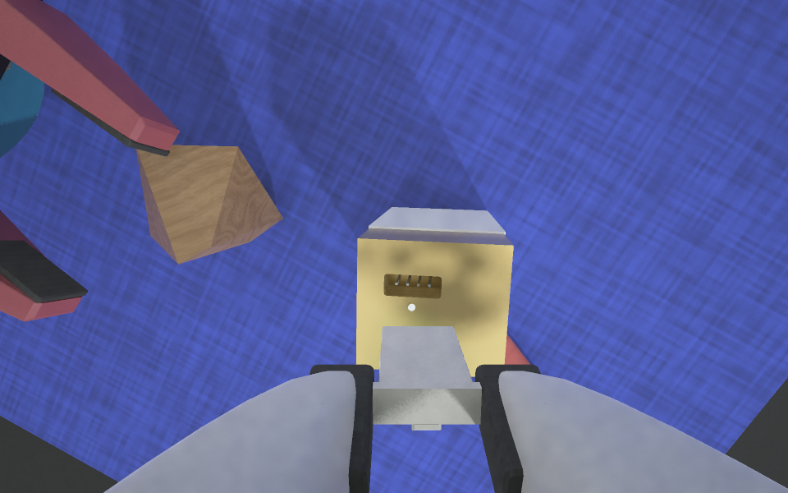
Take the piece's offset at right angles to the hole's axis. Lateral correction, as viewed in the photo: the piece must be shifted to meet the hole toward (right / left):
Left

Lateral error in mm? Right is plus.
3.8 mm

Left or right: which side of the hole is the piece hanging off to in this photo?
right

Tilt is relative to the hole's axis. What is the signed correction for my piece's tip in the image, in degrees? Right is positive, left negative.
7°

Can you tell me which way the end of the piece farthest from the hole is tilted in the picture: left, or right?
Right

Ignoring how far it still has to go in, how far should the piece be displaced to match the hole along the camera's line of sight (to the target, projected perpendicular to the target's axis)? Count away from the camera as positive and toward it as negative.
-2.5 mm

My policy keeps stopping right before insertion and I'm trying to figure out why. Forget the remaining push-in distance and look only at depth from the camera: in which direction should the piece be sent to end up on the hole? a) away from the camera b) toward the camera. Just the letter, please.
b
